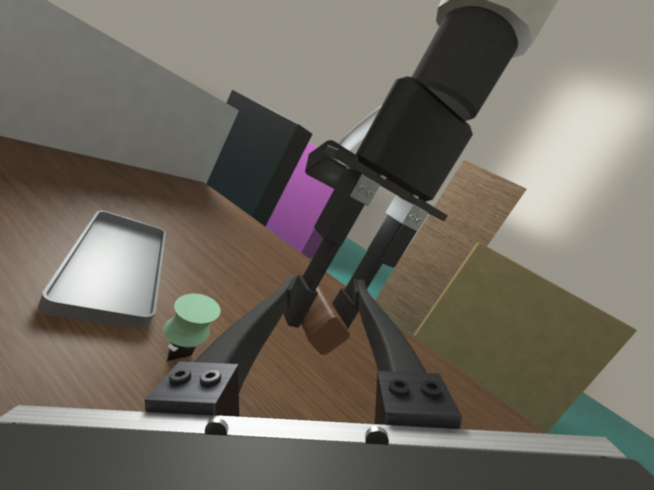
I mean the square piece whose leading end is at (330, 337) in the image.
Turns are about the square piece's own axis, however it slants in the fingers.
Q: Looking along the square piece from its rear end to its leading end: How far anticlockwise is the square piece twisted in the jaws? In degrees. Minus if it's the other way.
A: 30
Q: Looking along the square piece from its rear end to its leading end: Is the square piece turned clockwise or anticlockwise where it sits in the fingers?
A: Anticlockwise
